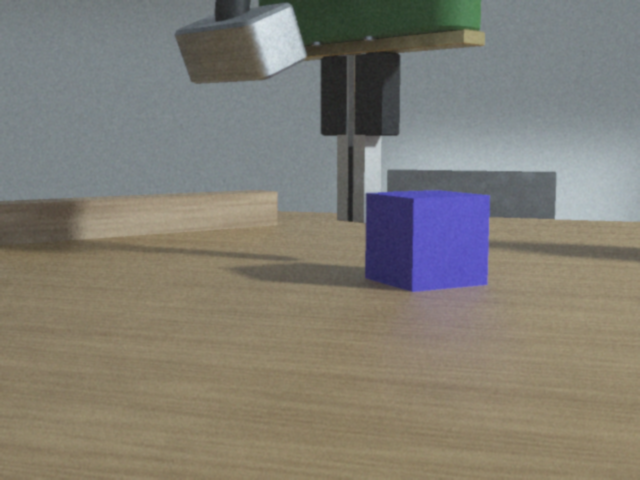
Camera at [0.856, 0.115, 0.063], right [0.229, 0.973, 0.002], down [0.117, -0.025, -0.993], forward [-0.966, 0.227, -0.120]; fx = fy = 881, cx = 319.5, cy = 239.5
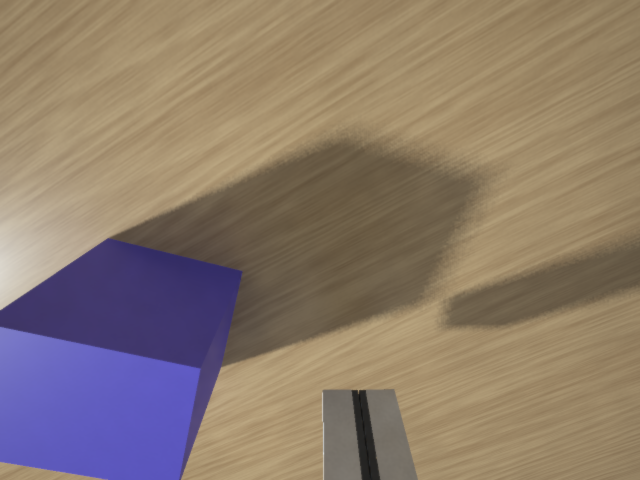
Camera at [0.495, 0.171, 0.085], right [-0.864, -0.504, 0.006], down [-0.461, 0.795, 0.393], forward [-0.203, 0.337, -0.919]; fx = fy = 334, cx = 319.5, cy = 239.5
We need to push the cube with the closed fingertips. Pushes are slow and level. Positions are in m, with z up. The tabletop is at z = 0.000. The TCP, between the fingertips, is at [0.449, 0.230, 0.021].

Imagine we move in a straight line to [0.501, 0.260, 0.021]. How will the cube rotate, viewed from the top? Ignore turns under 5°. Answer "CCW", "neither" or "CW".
CW
